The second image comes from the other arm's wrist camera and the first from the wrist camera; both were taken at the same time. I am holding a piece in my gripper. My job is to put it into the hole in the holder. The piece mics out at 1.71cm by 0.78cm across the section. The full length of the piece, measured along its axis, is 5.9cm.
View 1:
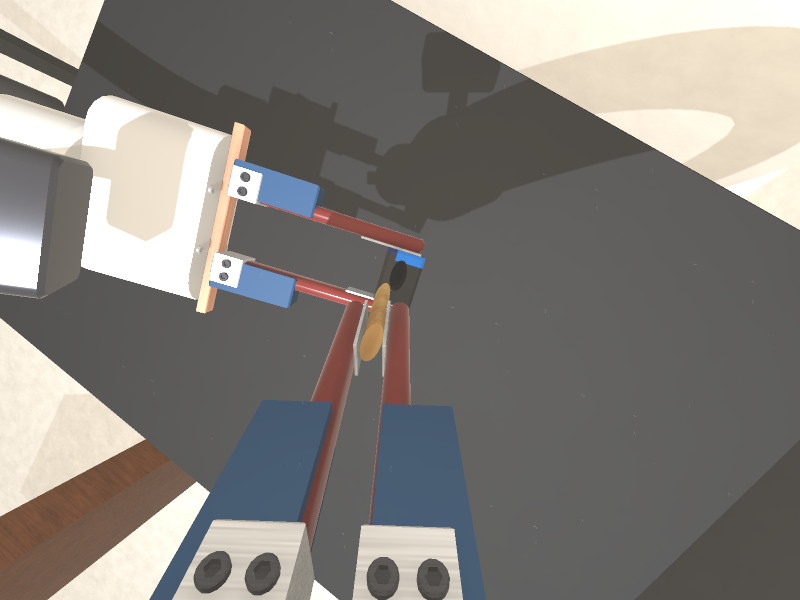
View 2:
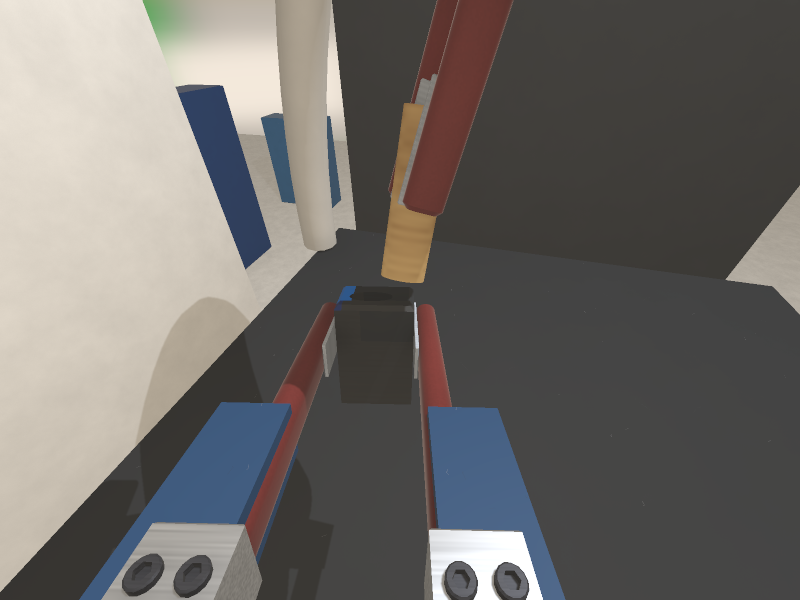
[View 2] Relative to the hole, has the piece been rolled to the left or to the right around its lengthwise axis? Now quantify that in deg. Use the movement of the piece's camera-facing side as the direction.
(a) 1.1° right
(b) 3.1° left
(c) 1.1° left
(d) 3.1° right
b
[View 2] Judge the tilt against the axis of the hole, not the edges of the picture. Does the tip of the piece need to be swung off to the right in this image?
Yes.
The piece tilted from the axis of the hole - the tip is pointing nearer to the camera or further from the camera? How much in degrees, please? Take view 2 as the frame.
Further, 1.1°
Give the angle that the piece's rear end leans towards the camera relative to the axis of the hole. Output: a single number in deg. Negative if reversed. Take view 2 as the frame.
1.1
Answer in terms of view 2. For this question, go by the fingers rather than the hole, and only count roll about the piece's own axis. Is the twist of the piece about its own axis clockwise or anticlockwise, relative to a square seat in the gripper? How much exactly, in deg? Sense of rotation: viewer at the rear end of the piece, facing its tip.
Clockwise, 18.9°
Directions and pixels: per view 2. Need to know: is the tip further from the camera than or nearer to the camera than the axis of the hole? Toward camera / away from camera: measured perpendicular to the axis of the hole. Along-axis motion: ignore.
Nearer
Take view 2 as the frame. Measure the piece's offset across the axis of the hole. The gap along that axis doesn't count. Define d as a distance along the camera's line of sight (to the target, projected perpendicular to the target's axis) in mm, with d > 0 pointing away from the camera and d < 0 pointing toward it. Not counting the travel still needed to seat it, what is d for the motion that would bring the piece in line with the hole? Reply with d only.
6.6
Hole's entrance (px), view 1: (398, 275)
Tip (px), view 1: (381, 297)
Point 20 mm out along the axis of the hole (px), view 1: (399, 279)
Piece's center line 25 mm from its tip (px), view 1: (378, 312)
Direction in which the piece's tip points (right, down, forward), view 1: [0.01, -0.31, 0.95]
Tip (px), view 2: (402, 277)
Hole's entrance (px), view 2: (371, 296)
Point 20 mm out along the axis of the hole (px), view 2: (370, 251)
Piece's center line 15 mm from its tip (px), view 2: (408, 241)
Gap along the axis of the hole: 11.1 mm
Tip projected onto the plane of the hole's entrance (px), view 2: (401, 303)
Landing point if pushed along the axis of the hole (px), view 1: (382, 293)
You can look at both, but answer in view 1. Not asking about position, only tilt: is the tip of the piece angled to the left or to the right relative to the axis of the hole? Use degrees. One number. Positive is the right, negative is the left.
2.9
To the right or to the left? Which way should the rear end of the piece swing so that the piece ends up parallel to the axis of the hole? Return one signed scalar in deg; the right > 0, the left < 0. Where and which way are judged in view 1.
2.9
